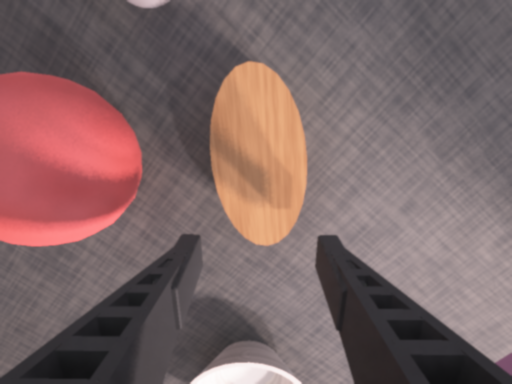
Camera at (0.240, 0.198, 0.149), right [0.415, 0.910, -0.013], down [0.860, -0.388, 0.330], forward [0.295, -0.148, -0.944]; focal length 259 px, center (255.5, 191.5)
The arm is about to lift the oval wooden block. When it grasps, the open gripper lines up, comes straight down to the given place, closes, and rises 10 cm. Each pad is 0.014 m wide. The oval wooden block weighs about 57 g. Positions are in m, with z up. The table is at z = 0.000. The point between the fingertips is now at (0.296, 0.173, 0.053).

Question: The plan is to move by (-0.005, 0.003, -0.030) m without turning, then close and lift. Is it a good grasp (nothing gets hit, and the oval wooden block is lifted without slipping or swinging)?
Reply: Yes

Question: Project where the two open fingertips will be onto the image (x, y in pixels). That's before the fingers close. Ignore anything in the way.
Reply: (214, 210) and (307, 210)
